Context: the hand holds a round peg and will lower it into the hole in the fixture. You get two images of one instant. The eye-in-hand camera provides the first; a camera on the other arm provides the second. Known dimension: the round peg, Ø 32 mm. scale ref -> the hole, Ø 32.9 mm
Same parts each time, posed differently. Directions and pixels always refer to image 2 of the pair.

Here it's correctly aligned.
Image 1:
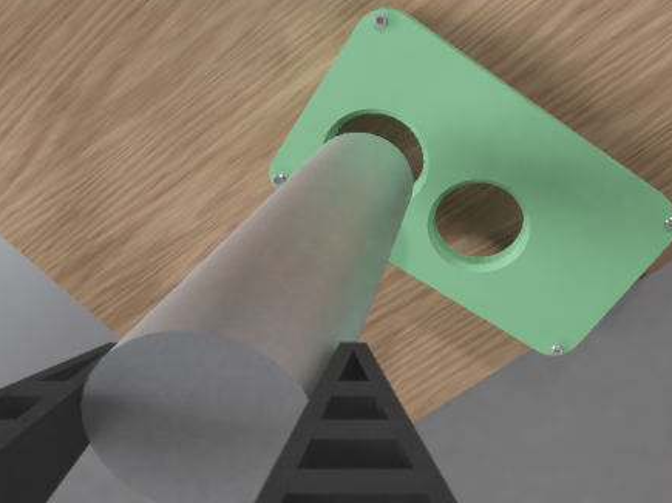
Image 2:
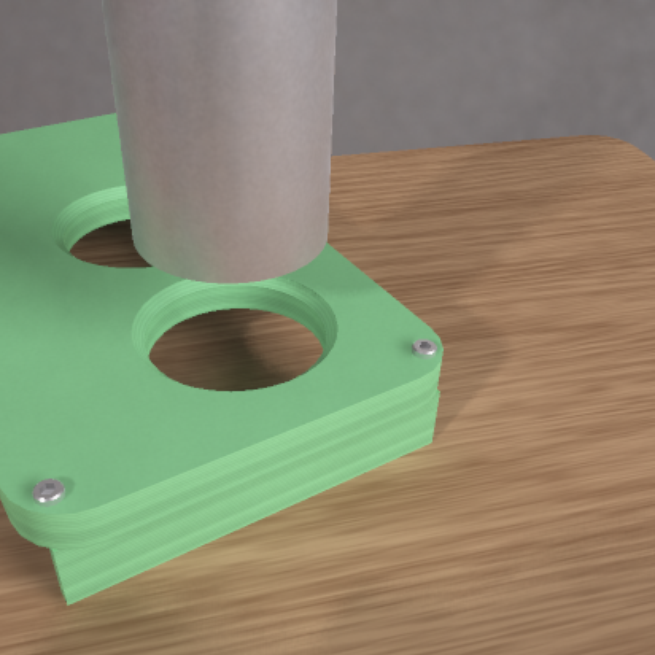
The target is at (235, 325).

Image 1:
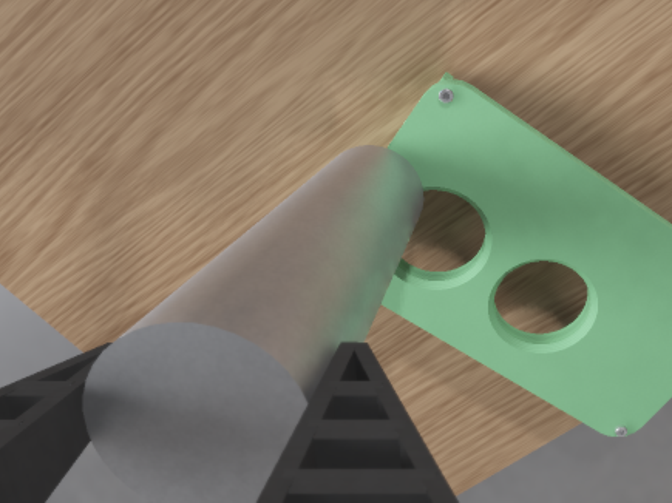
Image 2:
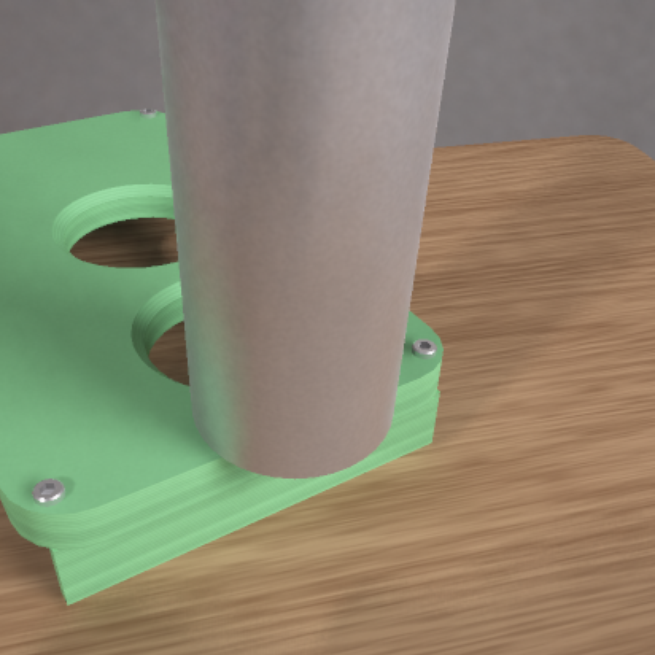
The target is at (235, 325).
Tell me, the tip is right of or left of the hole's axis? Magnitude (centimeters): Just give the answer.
Right, 0.9 cm

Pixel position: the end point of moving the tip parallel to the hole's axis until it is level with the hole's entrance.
(293, 407)

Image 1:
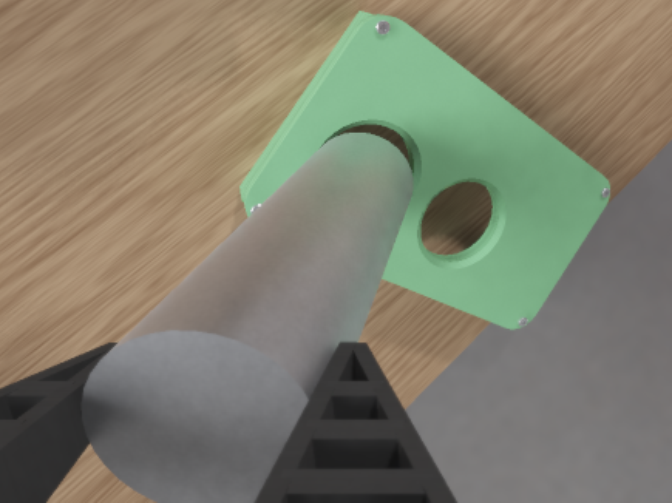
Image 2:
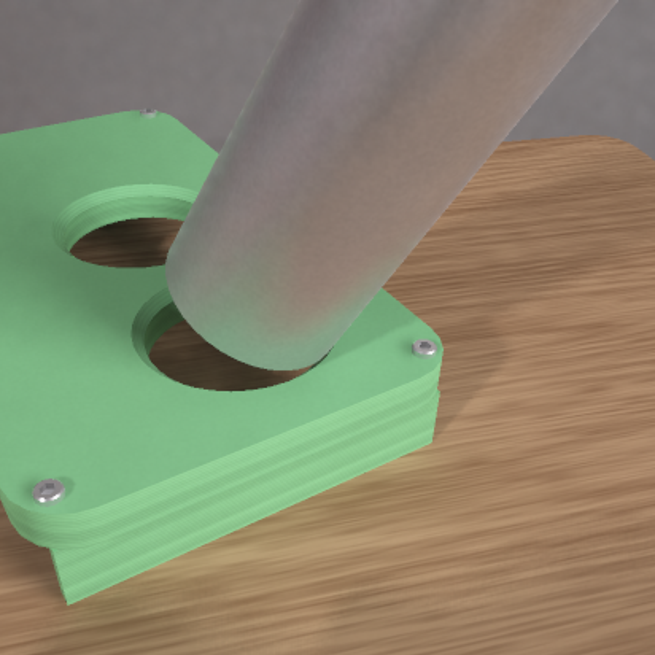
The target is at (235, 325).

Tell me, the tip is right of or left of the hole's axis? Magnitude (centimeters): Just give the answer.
Right, 0.4 cm

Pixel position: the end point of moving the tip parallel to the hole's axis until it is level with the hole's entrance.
(256, 336)

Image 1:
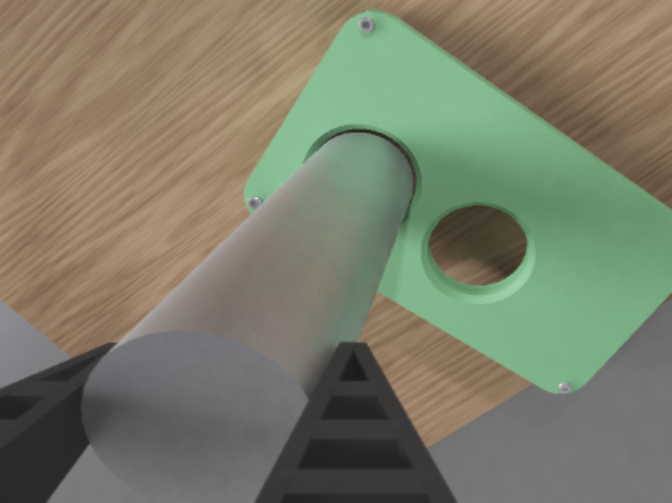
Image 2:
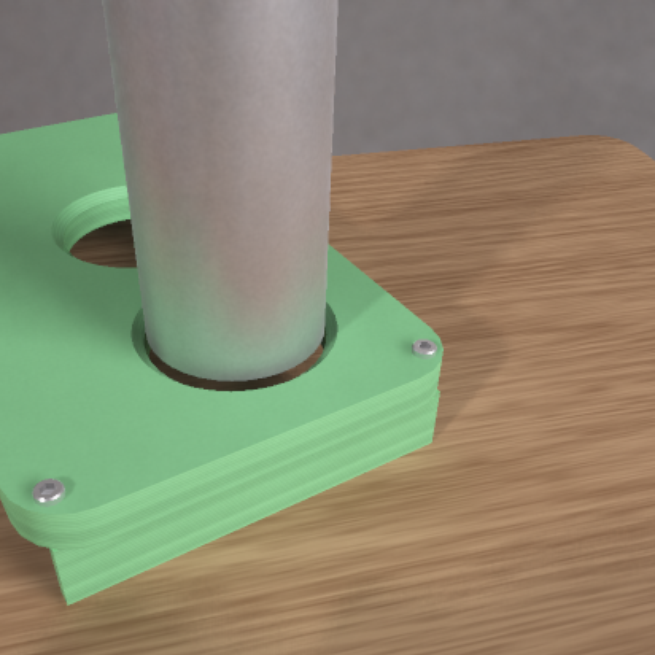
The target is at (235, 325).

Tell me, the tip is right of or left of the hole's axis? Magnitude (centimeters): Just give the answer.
0.0 cm

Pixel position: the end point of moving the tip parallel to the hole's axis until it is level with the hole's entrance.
(236, 325)

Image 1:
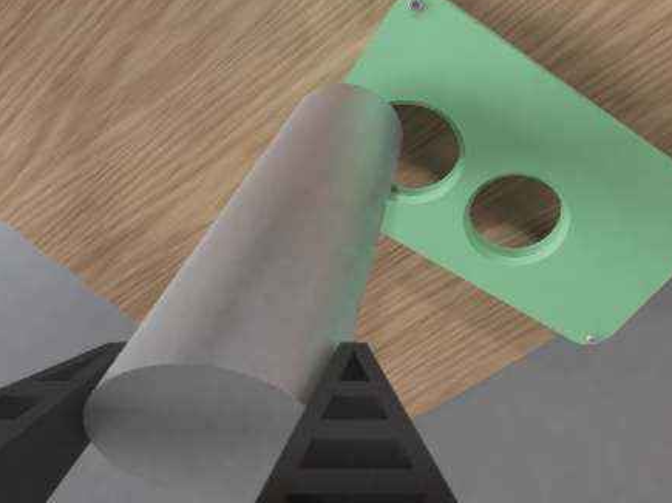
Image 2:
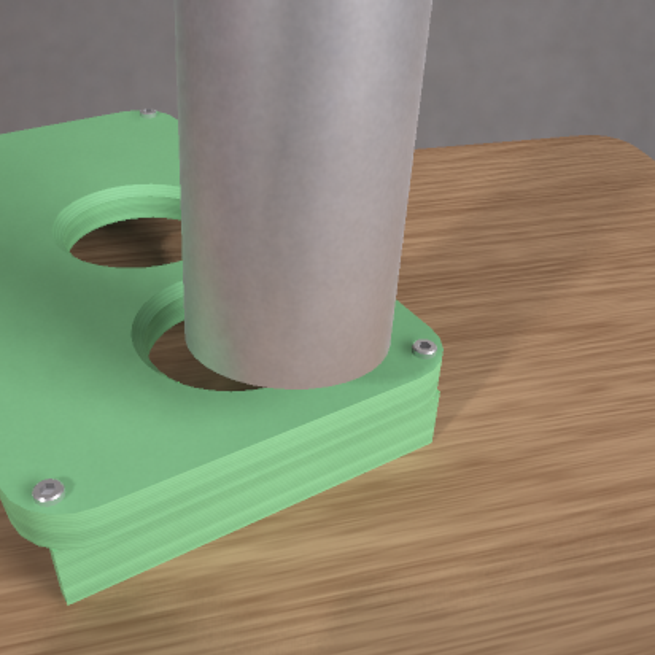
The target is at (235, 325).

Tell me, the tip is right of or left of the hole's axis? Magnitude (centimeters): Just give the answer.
Right, 0.9 cm

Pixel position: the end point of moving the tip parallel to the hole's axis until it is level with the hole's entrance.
(287, 385)
